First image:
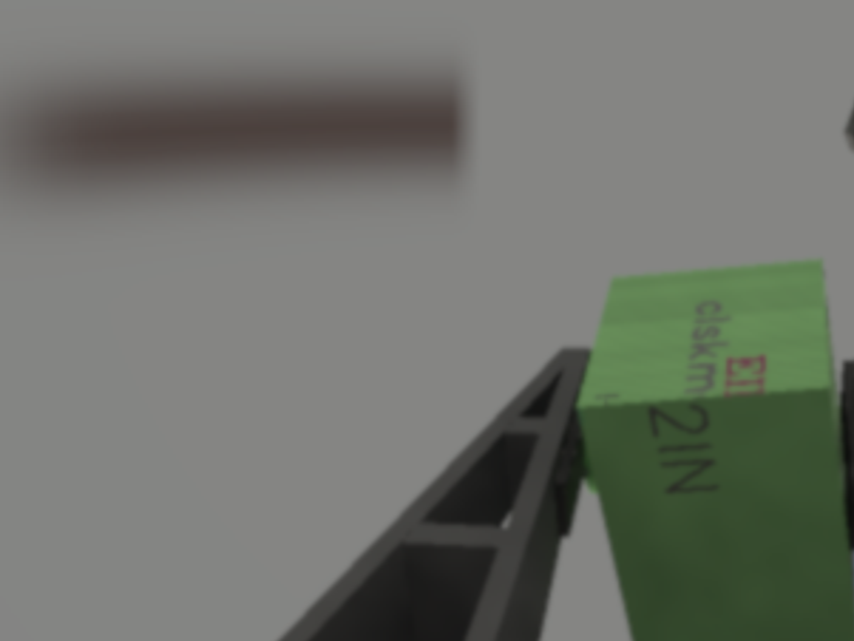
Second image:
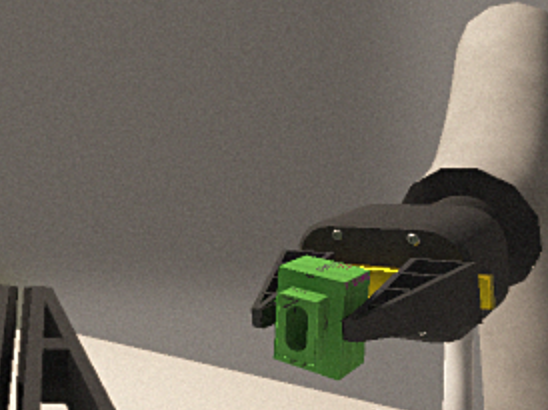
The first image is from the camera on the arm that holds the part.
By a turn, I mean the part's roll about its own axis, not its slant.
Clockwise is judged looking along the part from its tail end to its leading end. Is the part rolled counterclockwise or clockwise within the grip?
counterclockwise
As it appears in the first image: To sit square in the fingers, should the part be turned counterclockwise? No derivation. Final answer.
no
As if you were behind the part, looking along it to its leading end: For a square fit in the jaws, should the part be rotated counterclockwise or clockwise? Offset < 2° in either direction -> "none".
clockwise
